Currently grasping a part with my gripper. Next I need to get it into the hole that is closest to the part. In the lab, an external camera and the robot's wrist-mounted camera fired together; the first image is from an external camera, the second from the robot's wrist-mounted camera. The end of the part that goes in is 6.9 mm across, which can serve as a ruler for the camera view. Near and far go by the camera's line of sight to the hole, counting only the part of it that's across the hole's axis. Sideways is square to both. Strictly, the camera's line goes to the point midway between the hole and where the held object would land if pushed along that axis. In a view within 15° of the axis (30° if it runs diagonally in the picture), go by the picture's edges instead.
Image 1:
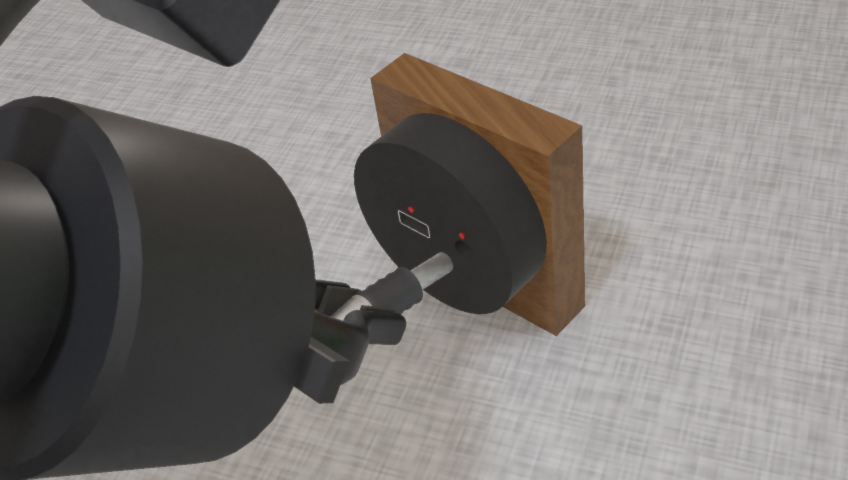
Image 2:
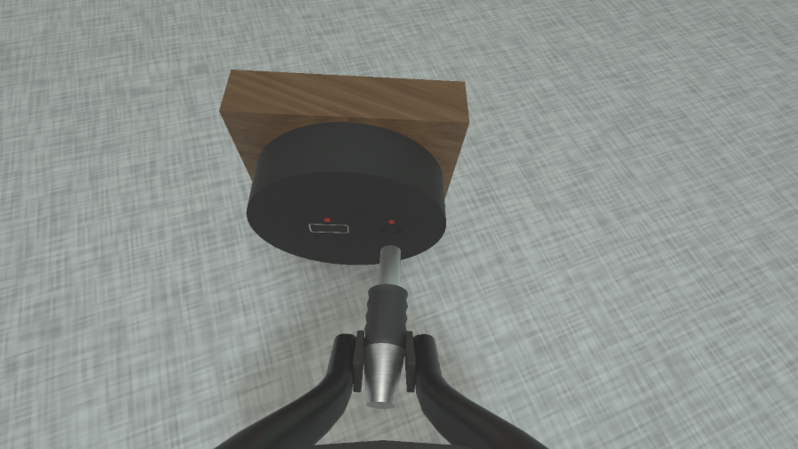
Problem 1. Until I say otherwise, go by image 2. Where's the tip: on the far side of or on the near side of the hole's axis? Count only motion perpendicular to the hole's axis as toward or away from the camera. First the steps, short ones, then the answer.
Image 2: tip at (390, 250), hole at (390, 230)
Image 1: tip at (445, 261), hole at (464, 250)
Let g be the gap along the axis, d the offset away from image 2's camera, and s the offset to the right in image 2
s ≈ 0.1 mm
In image 2 it looks 6.9 mm out along the axis: 0.89 g + 0.46 d = 6.9
In image 1 it looks -1.4 mm across the axis (down is positive): 0.62 d + 0.79 s = -1.4
Solving: g = 9.0 mm, d = -2.4 mm
So: Near side
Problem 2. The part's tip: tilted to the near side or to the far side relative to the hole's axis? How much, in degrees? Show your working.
If it were straight, the part would be seen about 66° from end-on
It's seen about 56° from end-on
Its rear end leans 66 - 56 = 10° to the near side, so its tip points to the far side
So: 10° to the far side
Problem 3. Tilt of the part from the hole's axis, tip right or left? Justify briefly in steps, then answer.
Tip at (390, 250)
30 mm back along its center line: (385, 336)
If it were straight, that would be at (390, 341)
The difference has a component of 4.8 px left
At about 3.37 px/mm, that's 4.8 / 3.37 = 1.4 mm
Its rear end leans asin(1.4 / 30) = 3° that way, so its tip points right
So: Right
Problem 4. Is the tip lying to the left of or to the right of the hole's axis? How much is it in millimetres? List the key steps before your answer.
Tip at (390, 250), hole at (390, 230)
Gap along the axis ≈ 9.0 mm
Pushed straight in, it lands at (391, 227)
Its miss has a component of 0.3 px right
Scale that way ≈ 2.84 px/mm
Offset = 0.3 / 2.84 = 0.1 mm
So: 0.1 mm right
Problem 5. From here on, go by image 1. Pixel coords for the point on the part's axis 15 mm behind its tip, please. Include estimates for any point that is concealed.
(411, 283)
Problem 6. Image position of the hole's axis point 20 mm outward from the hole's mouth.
(423, 288)
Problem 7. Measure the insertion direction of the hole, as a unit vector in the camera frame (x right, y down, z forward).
[0.66, -0.58, 0.48]
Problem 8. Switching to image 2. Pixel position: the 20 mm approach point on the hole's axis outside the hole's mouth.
(390, 284)
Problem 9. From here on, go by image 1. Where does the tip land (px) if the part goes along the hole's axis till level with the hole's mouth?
(463, 245)
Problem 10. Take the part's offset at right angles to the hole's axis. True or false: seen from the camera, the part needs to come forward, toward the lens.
False
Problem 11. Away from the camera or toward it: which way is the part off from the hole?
toward
